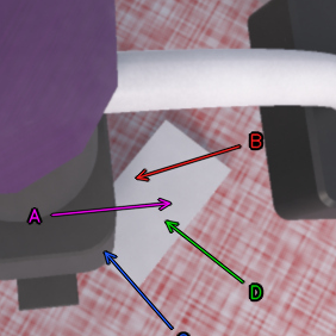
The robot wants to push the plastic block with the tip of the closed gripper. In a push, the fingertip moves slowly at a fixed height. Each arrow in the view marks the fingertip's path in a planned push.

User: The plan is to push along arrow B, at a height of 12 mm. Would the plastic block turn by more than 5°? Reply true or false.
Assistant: true
